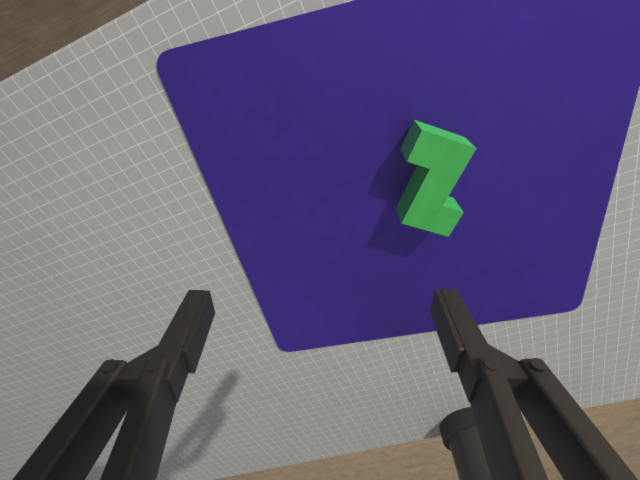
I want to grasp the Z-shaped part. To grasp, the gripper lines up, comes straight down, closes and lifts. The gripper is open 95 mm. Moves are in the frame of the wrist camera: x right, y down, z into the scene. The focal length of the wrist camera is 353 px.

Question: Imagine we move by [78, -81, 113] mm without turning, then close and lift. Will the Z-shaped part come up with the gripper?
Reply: Yes.
